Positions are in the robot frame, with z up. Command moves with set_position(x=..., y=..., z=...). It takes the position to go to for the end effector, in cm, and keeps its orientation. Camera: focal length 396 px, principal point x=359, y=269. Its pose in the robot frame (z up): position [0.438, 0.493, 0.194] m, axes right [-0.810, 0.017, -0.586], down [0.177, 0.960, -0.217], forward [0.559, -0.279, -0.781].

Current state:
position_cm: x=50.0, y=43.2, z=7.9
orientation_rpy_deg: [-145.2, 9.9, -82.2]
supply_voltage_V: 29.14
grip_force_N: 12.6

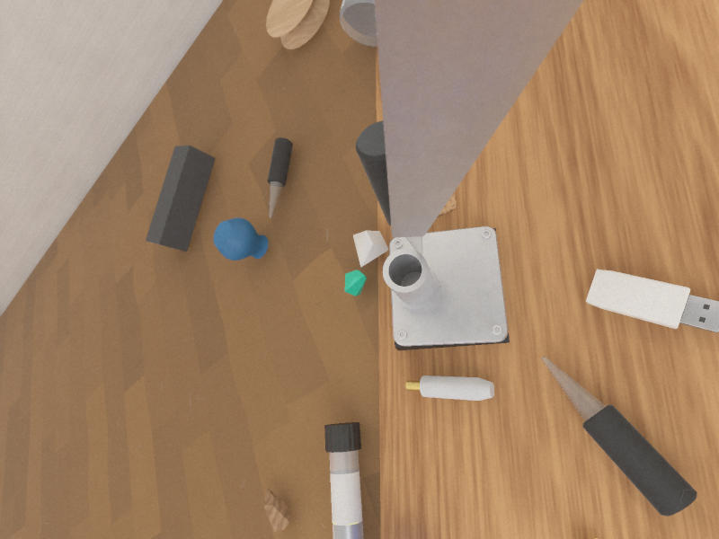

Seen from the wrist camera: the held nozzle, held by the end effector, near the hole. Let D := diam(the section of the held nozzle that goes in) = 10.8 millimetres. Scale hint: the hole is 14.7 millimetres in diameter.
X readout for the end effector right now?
50.0 cm
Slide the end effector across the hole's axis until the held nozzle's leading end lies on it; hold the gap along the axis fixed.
set_position(x=50.7, y=43.9, z=8.1)
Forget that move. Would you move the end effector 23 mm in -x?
set_position(x=47.7, y=43.2, z=7.9)
